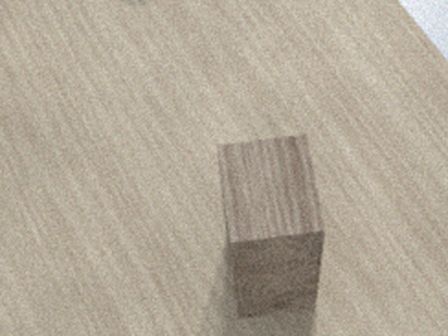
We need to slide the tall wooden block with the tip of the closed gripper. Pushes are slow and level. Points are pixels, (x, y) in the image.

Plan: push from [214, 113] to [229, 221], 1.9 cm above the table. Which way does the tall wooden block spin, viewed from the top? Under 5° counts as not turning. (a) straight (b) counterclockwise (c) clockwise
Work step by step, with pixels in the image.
In the image, it goes mostly down.
The center of mass is at [270, 233]. Projected to the push's height, it's at [270, 247].
The push's line passes left of the center of mass.
Pushing down, left of the center of mass, turns it counterclockwise.
Answer: b
